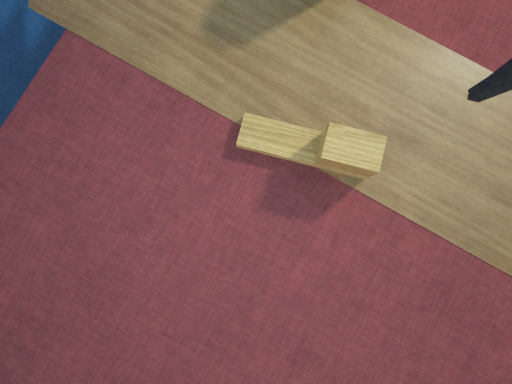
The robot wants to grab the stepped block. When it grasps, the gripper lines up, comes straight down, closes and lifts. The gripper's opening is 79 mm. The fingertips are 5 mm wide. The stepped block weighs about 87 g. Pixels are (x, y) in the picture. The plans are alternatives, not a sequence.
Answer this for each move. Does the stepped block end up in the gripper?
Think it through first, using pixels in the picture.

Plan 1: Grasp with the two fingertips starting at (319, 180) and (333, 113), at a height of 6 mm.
Way in: clear.
The fingers overlap it by 41 mm from their tips.
Width at the pads: 37 mm
Once gripped, the pads press on it head-on.
Weight: about 87 g
Center of mass: (328, 148), 0 mm horizontally from the middle of where it's gripped
The pads can hold that.
Answer: Yes

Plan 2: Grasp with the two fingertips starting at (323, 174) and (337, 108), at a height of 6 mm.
Way in: clear.
The fingers overlap it by 41 mm from their tips.
Width at the pads: 37 mm
Once gripped, the pads press on it head-on.
Weight: about 87 g
Center of mass: (328, 148), 3 mm horizontally from the middle of where it's gripped
The pads can hold that.
Answer: Yes
